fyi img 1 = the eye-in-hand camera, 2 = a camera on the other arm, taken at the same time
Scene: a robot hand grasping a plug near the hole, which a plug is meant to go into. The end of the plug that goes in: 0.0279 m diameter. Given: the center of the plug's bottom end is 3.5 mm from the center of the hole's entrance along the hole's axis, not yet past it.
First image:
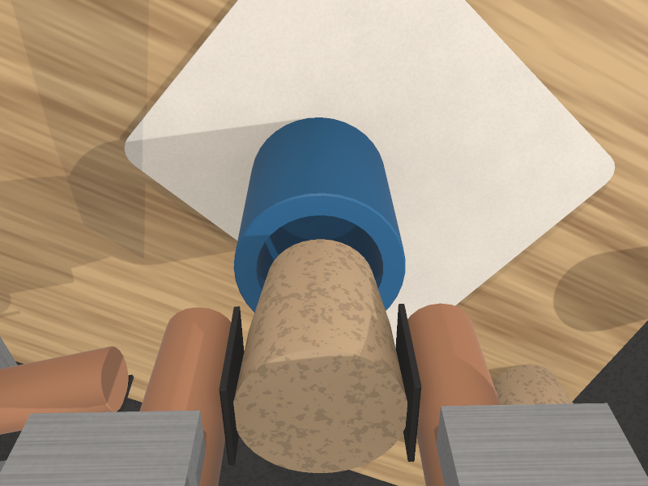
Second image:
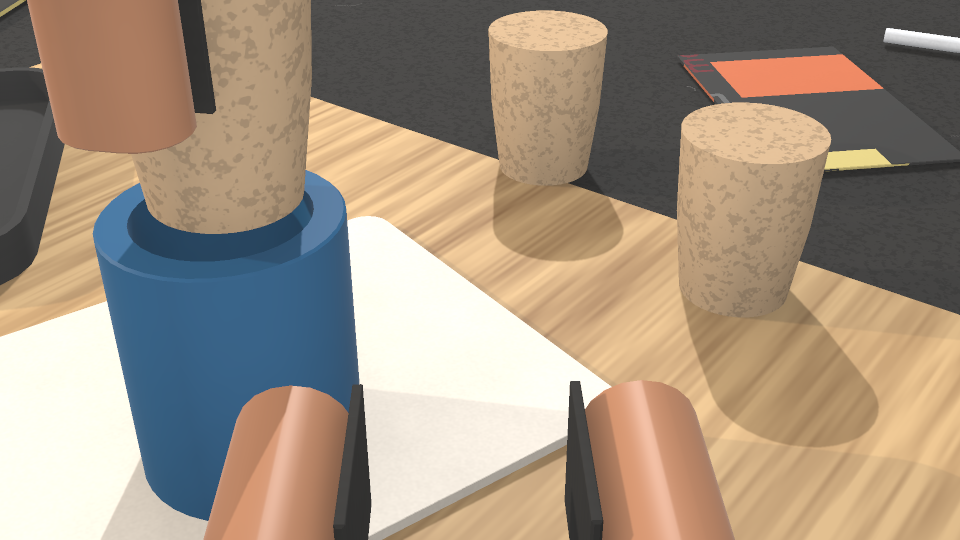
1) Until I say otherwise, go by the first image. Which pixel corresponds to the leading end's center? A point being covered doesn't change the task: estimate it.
(320, 284)
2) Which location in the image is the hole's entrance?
(320, 271)
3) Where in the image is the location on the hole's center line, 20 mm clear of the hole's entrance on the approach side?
(320, 327)
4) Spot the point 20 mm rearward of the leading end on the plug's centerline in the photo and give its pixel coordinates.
(320, 346)
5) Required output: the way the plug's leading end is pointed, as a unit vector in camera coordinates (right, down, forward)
[-0.01, -0.53, 0.85]
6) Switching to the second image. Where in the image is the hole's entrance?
(221, 214)
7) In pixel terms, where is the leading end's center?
(226, 194)
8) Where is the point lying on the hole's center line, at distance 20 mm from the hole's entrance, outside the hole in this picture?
(203, 92)
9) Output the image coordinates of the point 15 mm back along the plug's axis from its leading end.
(215, 103)
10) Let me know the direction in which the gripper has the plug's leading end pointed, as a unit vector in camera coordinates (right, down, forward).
[-0.03, 0.84, 0.54]
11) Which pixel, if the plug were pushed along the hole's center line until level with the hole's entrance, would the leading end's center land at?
(229, 214)
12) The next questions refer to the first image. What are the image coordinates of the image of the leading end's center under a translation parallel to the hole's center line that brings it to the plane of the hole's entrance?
(320, 275)
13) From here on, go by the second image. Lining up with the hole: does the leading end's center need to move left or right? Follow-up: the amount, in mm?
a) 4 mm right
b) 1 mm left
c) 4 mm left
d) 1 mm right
b
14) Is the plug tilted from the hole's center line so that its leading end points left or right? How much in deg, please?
1° left
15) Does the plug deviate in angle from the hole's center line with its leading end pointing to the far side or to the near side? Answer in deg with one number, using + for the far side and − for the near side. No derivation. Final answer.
1
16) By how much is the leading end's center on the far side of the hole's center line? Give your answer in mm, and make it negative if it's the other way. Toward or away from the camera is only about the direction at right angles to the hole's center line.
-1
